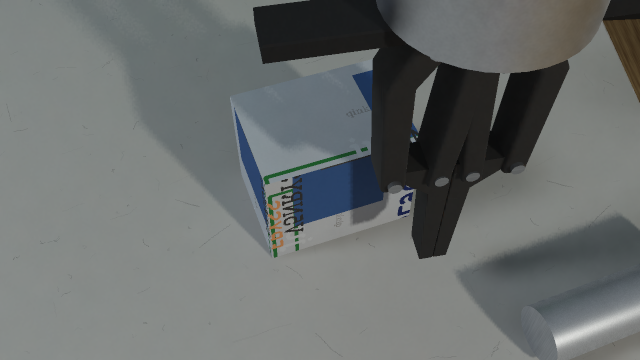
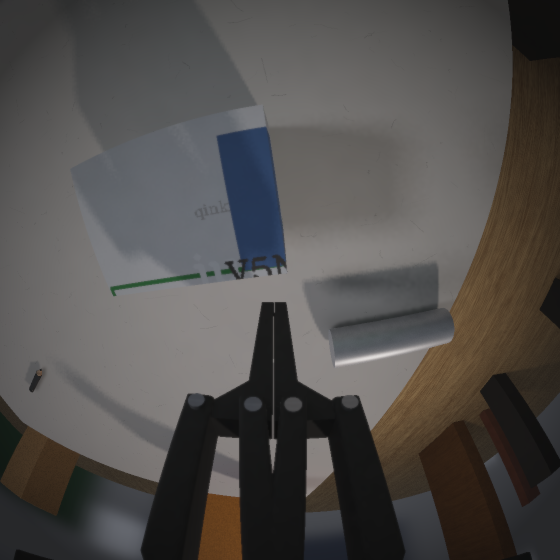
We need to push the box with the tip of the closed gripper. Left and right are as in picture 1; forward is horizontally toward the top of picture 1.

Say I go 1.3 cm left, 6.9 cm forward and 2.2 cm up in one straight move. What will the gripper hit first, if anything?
The box
